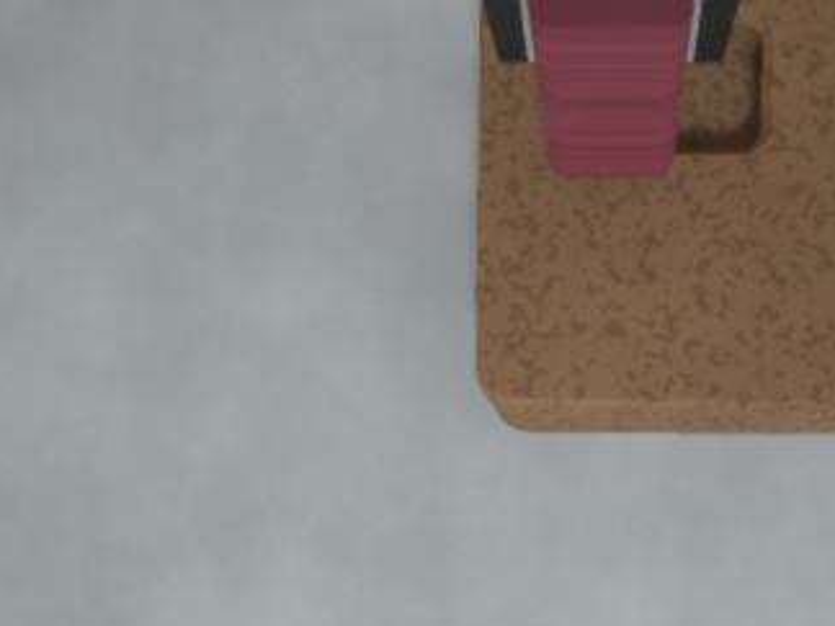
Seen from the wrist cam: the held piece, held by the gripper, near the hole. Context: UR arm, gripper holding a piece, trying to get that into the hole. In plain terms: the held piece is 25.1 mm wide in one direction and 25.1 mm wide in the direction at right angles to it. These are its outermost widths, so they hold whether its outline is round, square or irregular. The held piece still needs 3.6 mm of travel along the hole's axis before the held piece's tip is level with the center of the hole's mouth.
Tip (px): (610, 114)
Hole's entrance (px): (699, 81)
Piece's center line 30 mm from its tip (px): (610, 6)
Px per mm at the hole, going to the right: 4.9
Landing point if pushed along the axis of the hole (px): (611, 125)
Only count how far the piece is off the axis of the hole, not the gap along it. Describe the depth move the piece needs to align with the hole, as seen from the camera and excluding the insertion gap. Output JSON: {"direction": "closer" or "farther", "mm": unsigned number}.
{"direction": "farther", "mm": 9.2}
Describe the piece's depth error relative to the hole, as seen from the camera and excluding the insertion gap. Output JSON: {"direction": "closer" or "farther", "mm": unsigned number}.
{"direction": "closer", "mm": 9.2}
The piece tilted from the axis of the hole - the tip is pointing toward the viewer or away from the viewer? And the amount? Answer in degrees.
0°
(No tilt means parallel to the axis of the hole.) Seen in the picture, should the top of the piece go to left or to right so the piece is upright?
left
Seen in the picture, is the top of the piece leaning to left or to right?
right
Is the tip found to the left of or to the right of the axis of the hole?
Left
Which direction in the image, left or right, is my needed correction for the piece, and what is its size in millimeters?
Right, 17.5 mm
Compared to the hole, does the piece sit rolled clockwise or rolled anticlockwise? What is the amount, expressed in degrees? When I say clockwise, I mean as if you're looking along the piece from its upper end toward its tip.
Anticlockwise, 1°
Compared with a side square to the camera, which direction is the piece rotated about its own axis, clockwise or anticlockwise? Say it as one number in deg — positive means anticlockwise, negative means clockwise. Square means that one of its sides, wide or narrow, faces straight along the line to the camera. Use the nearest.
0
